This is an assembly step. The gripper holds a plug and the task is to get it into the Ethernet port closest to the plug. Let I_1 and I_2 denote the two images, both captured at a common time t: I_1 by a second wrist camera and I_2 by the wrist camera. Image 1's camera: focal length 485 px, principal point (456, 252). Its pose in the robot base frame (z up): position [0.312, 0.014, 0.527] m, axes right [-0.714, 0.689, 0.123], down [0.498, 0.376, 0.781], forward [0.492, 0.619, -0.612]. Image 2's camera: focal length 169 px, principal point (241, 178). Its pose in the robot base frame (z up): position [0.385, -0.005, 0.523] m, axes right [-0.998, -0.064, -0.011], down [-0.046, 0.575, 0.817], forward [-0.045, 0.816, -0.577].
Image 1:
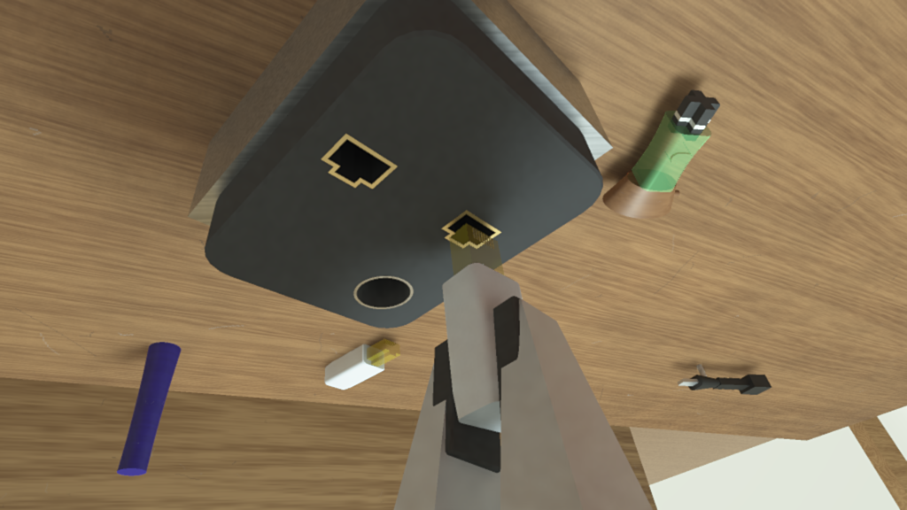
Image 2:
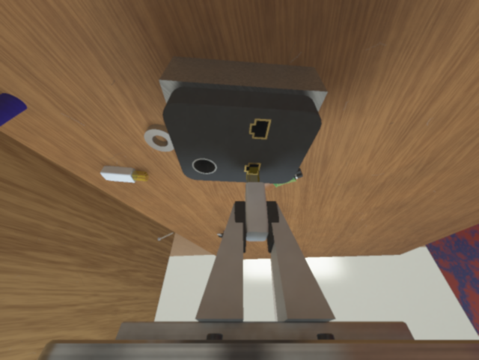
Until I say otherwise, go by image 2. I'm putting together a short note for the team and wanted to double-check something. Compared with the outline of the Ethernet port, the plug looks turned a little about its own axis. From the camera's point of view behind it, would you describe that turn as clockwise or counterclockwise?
Counterclockwise

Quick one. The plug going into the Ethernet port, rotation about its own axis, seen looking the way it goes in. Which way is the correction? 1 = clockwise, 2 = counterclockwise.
1

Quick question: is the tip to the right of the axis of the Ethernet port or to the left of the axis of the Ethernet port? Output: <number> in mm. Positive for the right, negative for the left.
0

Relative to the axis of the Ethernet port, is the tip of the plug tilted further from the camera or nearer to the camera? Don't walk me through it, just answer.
Further

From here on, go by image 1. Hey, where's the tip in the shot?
(473, 238)

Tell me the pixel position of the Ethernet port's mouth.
(471, 230)

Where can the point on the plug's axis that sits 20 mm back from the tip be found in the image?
(483, 301)

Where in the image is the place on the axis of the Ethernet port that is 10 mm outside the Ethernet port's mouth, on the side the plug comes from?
(477, 259)

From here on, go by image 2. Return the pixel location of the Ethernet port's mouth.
(253, 169)

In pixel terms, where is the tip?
(253, 172)

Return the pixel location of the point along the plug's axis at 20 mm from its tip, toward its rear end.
(254, 194)

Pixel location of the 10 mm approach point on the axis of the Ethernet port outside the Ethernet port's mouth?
(253, 179)

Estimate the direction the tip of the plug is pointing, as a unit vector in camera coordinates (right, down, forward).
[0.01, -0.79, 0.61]

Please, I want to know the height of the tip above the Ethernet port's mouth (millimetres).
3 mm

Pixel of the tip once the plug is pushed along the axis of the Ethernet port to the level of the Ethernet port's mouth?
(253, 168)

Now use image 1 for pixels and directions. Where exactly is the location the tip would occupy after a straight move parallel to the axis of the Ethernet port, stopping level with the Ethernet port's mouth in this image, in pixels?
(471, 230)
